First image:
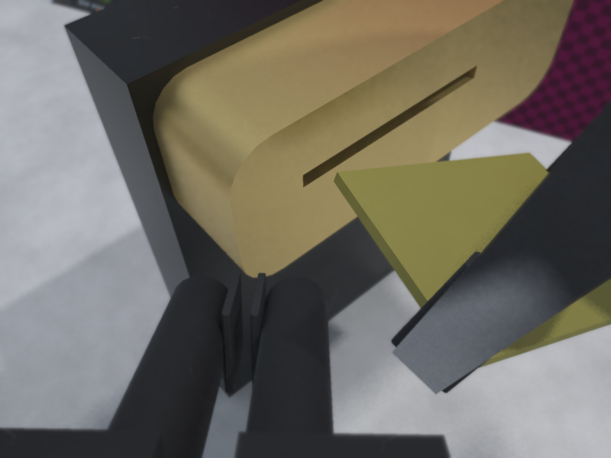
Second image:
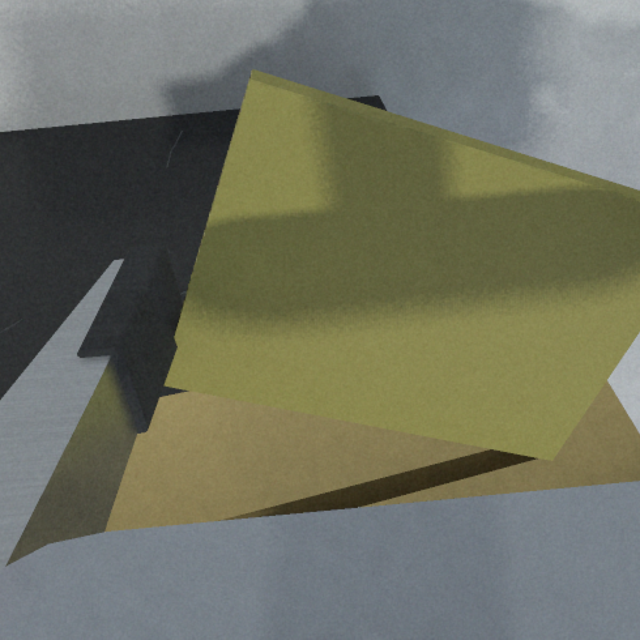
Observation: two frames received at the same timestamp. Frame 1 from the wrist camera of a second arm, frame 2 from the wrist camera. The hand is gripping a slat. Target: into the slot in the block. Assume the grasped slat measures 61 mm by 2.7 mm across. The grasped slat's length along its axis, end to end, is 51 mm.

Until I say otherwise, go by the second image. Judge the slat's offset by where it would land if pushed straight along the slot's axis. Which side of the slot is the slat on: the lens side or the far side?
the far side
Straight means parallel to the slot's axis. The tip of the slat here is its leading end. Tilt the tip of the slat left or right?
Right
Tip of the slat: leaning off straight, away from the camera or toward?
Toward
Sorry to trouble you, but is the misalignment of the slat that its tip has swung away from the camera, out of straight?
No
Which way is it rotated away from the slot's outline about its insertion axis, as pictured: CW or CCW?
CW
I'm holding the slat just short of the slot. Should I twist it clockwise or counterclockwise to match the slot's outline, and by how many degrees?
Counterclockwise, 18.3 degrees.
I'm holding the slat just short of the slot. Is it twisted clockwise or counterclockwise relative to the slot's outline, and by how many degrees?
Clockwise, 18.3 degrees.
